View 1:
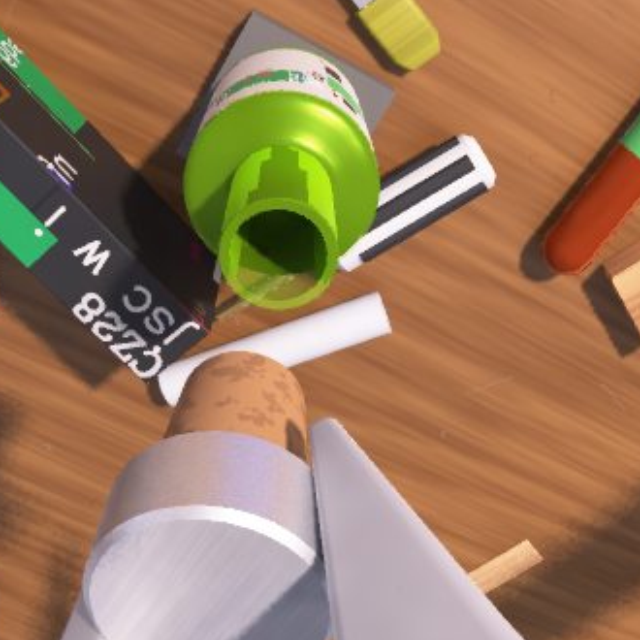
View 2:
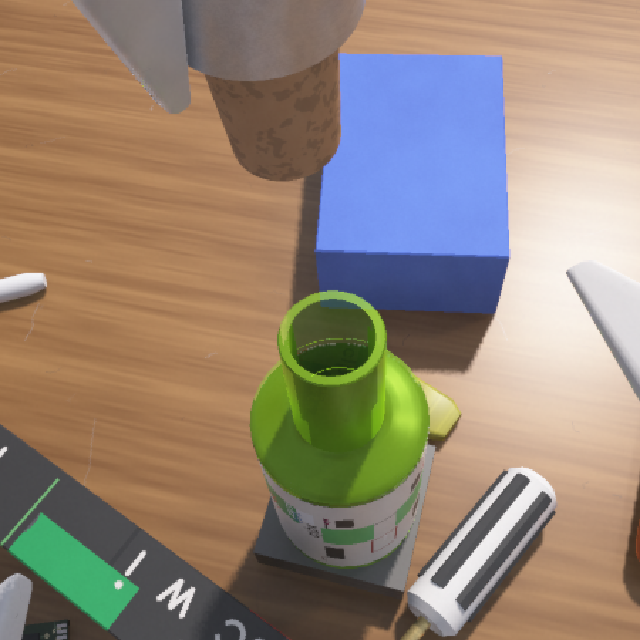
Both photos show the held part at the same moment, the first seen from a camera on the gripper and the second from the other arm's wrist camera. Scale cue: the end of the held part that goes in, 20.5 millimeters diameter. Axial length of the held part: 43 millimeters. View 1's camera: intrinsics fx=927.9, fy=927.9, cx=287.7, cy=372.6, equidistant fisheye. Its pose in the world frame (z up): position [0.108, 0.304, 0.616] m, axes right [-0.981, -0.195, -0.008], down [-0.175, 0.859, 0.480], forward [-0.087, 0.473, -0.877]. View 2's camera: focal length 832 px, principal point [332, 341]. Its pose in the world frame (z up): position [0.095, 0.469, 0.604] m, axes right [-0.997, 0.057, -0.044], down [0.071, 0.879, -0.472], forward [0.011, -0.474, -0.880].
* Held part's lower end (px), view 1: [242, 405]
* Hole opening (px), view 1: [278, 255]
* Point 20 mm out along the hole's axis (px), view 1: [276, 293]
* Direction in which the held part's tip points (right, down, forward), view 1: [0.05, -0.50, 0.86]
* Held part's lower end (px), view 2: [286, 136]
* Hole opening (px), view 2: [331, 336]
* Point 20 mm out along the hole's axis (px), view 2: [327, 292]
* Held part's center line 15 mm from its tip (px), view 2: [273, 70]
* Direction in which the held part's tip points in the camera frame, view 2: [0.08, 0.44, 0.90]
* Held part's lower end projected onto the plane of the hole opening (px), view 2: [312, 330]
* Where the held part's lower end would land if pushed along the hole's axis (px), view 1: [259, 243]
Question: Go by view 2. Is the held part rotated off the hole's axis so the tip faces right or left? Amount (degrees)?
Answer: 2 deg right
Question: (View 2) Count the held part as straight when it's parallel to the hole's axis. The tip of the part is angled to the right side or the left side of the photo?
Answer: It is angled to the right side.
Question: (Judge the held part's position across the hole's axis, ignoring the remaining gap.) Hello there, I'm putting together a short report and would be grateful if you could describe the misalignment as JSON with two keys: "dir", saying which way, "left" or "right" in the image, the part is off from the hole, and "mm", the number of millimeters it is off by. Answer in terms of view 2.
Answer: {"dir": "left", "mm": 4.4}
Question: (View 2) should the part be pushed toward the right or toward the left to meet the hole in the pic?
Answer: toward the right
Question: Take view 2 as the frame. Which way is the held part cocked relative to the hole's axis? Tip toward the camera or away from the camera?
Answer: Away
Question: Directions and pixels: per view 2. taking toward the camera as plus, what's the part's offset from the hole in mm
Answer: -2.2 mm
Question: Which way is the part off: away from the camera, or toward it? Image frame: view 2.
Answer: away
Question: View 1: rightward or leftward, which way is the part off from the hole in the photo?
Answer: leftward
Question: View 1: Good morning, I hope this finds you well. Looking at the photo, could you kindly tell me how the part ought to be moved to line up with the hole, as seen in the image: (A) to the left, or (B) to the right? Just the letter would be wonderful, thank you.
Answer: B
